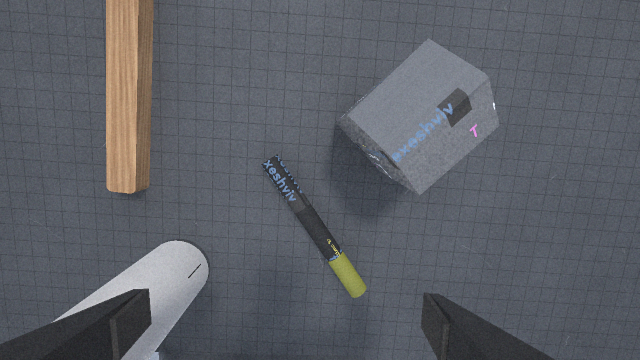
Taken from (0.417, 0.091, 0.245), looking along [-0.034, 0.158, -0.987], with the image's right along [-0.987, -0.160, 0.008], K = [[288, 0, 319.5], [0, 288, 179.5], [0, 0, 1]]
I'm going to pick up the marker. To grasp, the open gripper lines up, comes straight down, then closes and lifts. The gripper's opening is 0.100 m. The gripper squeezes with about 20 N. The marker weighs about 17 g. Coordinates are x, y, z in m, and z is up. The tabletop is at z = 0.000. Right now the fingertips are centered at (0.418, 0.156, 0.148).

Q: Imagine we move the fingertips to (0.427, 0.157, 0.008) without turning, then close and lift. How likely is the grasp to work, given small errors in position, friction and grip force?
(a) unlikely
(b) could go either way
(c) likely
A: b

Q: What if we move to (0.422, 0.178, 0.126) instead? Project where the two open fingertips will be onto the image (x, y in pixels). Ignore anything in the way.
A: (165, 320) and (385, 323)

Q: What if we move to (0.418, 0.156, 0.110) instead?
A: (193, 261) and (395, 264)

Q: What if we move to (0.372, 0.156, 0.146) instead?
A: (275, 320) and (536, 323)

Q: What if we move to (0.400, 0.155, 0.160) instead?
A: (186, 334) and (491, 337)

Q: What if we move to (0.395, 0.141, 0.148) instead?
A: (217, 278) and (491, 282)

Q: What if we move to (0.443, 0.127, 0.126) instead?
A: (127, 204) and (362, 209)

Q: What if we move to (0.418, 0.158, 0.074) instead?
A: (218, 238) and (379, 240)
